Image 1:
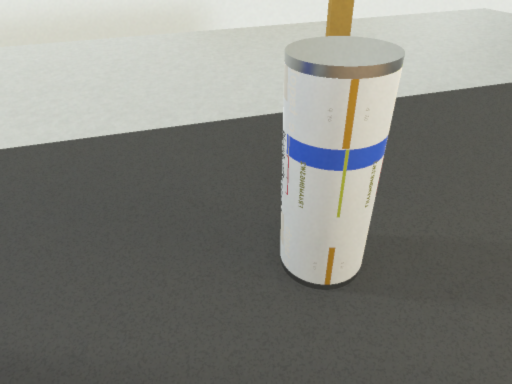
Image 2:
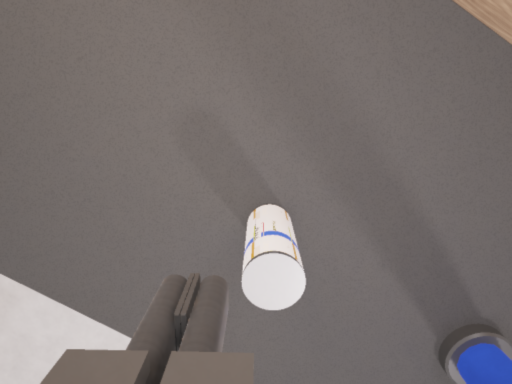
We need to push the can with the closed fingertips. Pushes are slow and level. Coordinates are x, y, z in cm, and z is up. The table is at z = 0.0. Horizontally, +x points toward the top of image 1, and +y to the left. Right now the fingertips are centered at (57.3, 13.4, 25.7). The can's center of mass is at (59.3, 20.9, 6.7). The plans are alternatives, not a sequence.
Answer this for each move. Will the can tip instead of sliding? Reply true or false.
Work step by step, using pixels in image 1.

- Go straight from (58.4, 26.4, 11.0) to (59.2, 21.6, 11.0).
Center of mass: (329, 173)
Path: (224, 110) to (323, 102)
The push is 11.0 cm up, and the edge of the base is 2.6 cm past the center of mass.
Tipping takes table friction over about 0.2, and most tables have more.
Answer: true

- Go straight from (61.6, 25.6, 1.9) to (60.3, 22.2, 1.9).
Center of mass: (329, 173)
Path: (248, 215) to (299, 226)
The push is 1.9 cm up, and the edge of the base is 2.6 cm past the center of mass.
Tipping takes table friction over about 1.4, and most tables have less.
Answer: false
